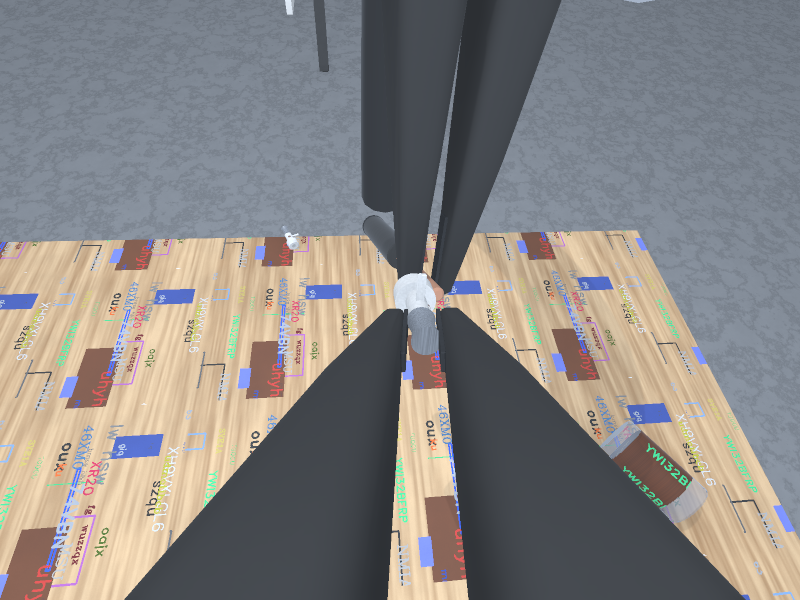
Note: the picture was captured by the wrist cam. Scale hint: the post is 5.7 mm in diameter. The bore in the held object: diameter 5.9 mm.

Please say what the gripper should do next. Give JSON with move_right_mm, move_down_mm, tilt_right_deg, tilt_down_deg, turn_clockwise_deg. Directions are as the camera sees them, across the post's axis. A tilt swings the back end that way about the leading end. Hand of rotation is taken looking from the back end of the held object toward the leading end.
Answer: {"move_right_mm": 10.5, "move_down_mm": 3.8, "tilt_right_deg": 9, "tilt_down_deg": -3, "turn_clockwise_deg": 0}

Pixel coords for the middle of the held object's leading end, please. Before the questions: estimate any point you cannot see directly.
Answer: x=412, y=291

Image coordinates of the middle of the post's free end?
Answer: x=437, y=295

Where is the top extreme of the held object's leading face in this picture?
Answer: x=413, y=273

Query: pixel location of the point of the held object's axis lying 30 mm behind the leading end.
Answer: x=424, y=332

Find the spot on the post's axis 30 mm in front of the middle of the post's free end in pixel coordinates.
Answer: x=469, y=330

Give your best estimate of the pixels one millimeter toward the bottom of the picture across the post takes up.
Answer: 2.6

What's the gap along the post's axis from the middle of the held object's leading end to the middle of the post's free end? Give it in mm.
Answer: 3 mm

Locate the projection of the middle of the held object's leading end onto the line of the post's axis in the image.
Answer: x=440, y=299

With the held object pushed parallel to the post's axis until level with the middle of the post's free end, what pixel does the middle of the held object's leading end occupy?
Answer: x=410, y=288

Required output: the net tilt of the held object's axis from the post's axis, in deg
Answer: 9.7°
